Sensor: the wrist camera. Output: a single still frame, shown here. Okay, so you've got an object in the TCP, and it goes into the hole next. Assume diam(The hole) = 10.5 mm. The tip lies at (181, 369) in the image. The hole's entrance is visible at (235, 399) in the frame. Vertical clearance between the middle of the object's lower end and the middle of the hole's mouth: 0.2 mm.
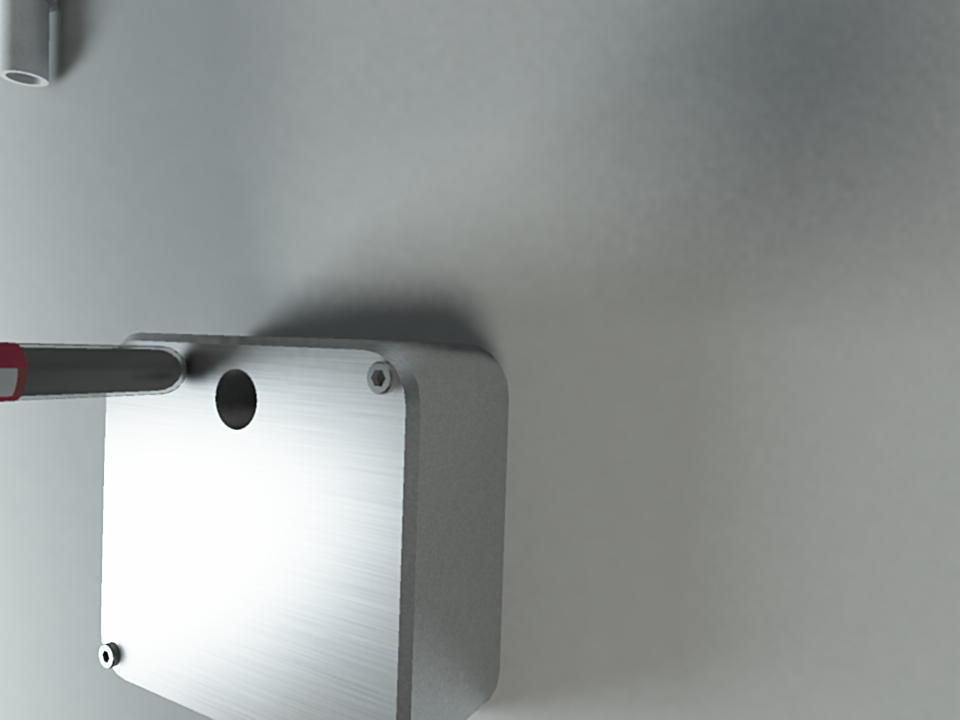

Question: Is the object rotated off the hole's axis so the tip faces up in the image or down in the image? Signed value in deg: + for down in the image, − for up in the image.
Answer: 0.4
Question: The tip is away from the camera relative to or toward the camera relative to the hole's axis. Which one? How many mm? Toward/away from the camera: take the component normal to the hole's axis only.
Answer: 13.7 mm away
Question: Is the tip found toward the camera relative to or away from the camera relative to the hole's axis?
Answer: Away
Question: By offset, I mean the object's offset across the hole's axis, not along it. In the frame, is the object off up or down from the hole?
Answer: up
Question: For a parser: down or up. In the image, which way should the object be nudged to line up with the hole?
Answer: down
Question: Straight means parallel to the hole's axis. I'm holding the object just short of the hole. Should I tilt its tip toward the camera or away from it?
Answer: Away from the camera.
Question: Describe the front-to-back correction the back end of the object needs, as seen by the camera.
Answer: Leaning toward the camera
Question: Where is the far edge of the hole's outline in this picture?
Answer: (215, 399)
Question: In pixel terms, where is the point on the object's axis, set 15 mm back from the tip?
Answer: (98, 370)
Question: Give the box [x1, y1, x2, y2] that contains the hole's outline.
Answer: [215, 368, 257, 430]
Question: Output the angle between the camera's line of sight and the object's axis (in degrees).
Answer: 56.1
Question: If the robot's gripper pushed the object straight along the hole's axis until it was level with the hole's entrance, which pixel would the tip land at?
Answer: (182, 369)
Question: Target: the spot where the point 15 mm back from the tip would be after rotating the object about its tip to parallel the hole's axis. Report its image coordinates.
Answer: (100, 371)
